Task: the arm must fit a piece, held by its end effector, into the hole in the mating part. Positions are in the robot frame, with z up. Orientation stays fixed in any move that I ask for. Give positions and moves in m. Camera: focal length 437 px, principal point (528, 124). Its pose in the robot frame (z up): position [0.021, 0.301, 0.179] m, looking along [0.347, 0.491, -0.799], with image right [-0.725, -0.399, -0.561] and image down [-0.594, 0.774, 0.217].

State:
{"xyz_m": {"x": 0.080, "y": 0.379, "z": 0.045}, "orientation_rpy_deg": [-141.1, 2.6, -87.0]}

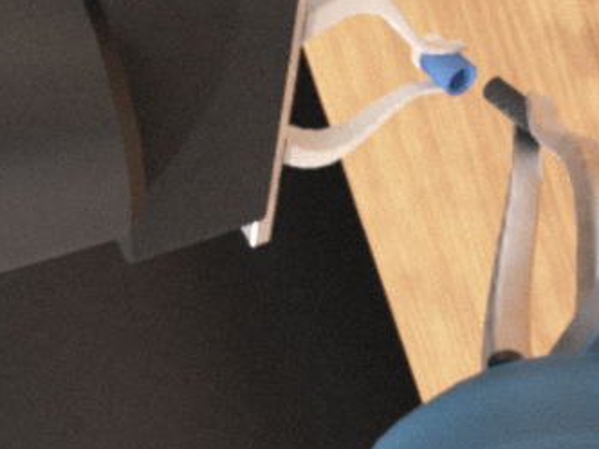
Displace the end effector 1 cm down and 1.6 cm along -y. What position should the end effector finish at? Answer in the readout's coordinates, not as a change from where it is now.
{"x": 0.080, "y": 0.363, "z": 0.035}
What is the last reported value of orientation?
[-141.1, 2.6, -87.0]
